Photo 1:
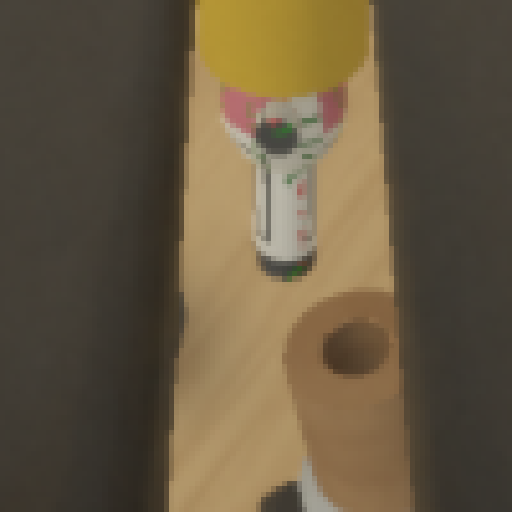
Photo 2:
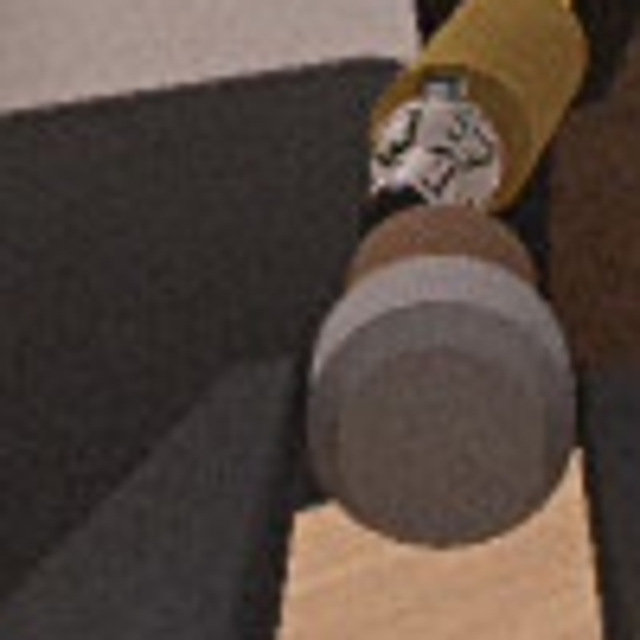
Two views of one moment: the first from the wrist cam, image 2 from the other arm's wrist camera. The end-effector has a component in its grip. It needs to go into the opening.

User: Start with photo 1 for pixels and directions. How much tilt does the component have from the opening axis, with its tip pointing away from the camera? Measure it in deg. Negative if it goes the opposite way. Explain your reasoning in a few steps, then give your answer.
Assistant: If it were straight, the component would be seen about 48° from end-on
It's seen about 47° from end-on
Its tail end leans 48 - 47 = 1° closer to the camera, so its tip points farther from the camera
=> 1
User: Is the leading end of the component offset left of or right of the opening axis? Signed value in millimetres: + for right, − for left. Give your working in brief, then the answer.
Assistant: Tip at (286, 257), opening at (355, 346)
Gap along the axis ≈ 11.2 mm
Pushed straight in, it lands at (313, 359)
Its miss has a component of 43.8 px left
Scale that way ≈ 11.62 px/mm
Offset = 43.8 / 11.62 = 3.8 mm
=> -3.8
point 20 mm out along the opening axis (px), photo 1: (308, 161)
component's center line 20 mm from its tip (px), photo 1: (283, 60)
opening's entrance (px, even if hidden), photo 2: (441, 292)
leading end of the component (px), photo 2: (391, 225)
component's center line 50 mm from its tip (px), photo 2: (508, 61)
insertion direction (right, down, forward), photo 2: [0.00, 0.31, -0.95]
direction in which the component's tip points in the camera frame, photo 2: [-0.20, 0.29, -0.94]
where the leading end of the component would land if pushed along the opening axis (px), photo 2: (387, 279)
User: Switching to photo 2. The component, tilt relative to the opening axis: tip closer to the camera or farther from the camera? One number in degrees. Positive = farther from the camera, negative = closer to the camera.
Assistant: 0
